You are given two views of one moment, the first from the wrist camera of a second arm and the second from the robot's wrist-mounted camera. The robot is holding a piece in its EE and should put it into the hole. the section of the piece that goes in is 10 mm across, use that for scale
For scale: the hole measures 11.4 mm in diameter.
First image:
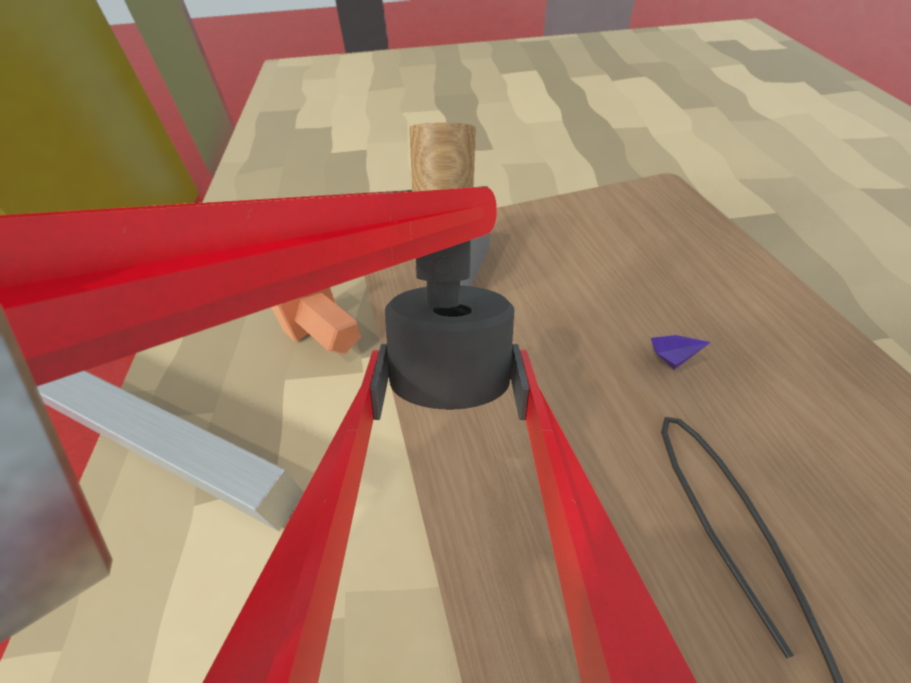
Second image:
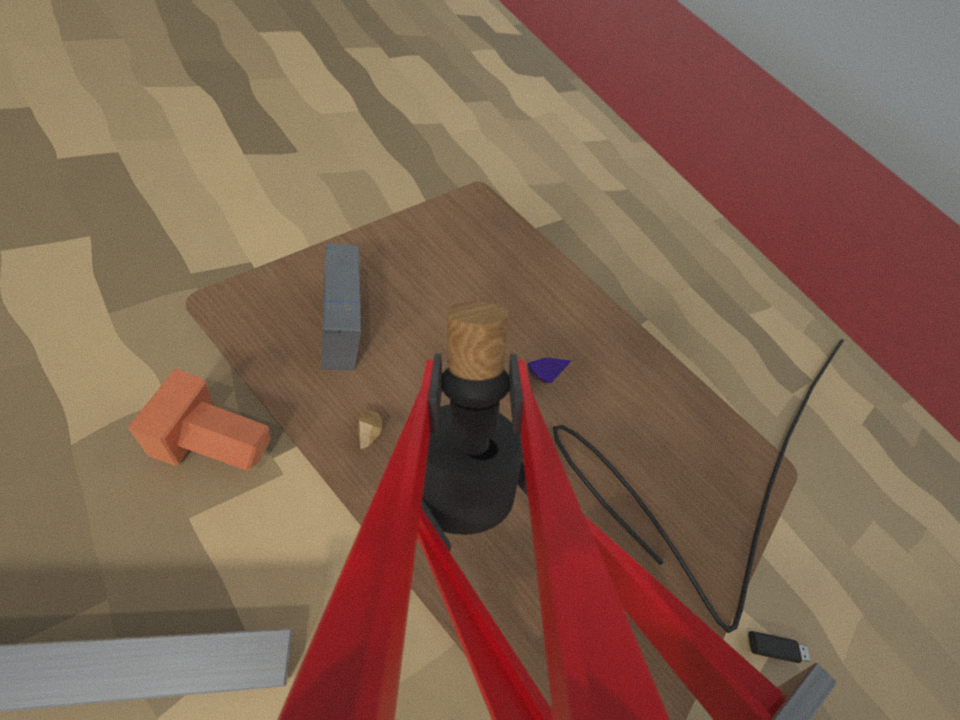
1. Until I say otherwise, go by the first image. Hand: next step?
Swing the piece's back end 5.8° toward the camera, pivoting on its leading end. Move the piece 2.8 mm right and 0.9 mm toward the camera. Then push it straight in.
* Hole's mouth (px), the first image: (452, 309)
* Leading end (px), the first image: (443, 304)
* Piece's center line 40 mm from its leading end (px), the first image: (442, 161)
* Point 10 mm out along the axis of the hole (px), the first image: (452, 277)
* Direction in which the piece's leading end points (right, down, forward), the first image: [0.00, 0.95, 0.31]
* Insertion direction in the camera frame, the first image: [0.00, 0.91, 0.41]
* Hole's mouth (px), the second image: (481, 448)
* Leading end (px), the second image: (473, 446)
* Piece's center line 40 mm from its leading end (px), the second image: (476, 338)
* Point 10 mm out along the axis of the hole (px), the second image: (484, 425)
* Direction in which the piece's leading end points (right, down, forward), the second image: [-0.03, 0.89, 0.46]
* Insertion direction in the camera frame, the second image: [-0.08, 0.84, 0.53]
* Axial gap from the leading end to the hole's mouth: 1.5 mm
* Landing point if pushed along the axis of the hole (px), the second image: (473, 449)
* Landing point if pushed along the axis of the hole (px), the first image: (443, 308)
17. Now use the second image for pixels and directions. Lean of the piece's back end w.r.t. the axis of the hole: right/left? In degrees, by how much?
Left, 3.7°
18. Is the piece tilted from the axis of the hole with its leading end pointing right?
Yes
